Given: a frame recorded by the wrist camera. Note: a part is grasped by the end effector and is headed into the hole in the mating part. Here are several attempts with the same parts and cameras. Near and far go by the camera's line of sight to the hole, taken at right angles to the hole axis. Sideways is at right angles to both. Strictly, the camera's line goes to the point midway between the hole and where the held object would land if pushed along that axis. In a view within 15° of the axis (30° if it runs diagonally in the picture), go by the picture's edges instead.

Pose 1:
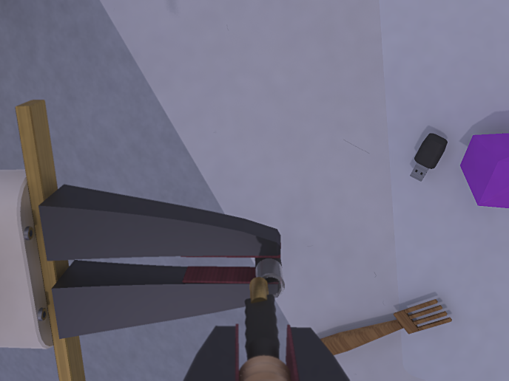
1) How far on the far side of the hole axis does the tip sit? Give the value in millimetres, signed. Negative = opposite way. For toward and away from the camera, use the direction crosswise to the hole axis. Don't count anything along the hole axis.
-2

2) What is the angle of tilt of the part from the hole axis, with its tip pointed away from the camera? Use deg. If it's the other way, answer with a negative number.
-0.2

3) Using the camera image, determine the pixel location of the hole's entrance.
[270, 286]

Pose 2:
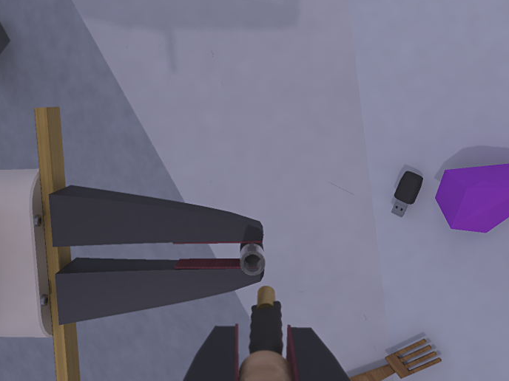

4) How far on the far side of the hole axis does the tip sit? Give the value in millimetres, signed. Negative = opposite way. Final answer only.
4

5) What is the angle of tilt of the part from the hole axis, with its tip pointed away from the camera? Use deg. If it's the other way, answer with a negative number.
-5.0

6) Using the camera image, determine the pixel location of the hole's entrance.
[252, 263]

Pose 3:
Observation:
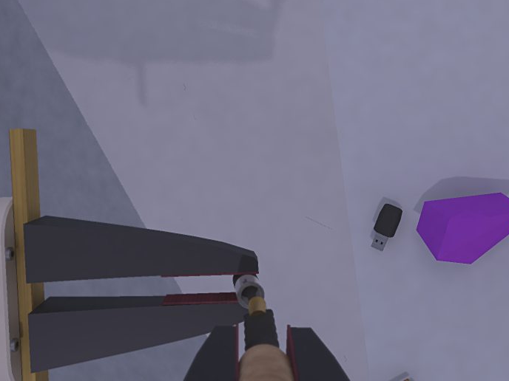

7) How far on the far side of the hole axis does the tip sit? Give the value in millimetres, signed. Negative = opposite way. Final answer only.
2

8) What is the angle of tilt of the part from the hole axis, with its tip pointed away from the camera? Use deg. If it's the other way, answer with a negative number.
-1.8

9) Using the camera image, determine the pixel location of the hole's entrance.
[250, 295]

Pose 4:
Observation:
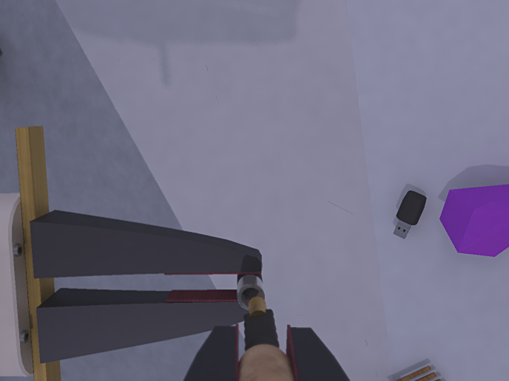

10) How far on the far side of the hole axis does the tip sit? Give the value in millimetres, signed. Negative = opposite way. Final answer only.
1

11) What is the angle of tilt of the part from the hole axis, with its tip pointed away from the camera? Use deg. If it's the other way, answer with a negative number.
0.0

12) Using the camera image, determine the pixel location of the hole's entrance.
[251, 297]

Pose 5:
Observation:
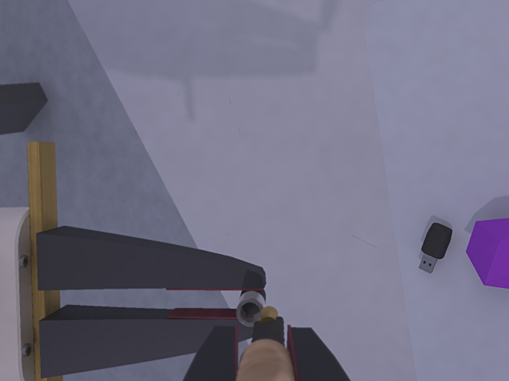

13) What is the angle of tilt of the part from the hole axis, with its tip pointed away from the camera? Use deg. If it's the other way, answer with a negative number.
0.0

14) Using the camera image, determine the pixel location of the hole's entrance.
[250, 312]

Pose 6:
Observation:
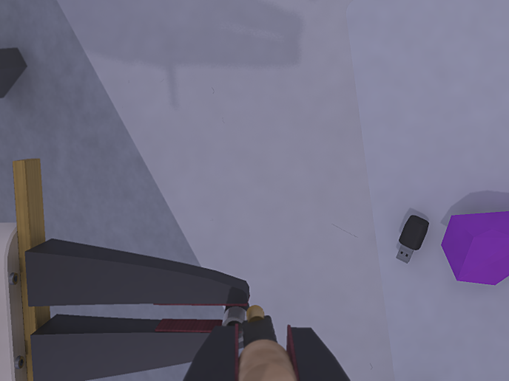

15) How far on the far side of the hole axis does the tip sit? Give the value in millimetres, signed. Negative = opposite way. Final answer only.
-10

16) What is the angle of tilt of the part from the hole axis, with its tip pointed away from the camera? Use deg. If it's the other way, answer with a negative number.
4.1

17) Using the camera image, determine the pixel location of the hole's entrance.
[234, 330]

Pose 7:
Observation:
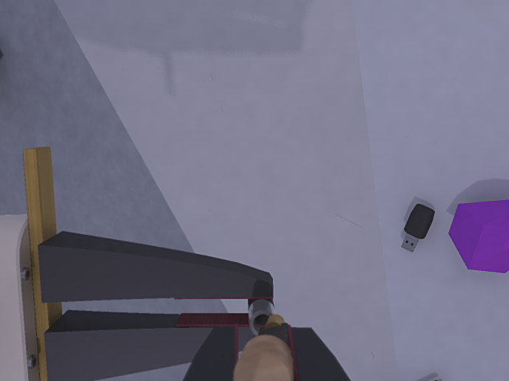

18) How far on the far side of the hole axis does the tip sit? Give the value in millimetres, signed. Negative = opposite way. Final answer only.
-1

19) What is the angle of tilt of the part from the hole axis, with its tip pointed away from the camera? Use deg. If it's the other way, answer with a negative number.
10.7

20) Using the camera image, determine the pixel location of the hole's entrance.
[263, 324]

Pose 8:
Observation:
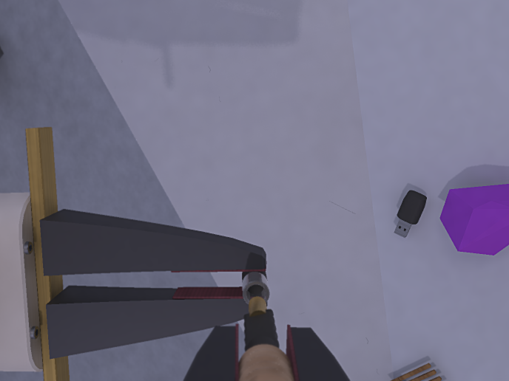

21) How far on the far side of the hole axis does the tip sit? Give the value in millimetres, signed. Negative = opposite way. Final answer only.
0

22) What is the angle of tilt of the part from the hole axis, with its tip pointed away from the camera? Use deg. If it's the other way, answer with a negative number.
0.0

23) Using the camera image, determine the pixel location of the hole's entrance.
[256, 294]
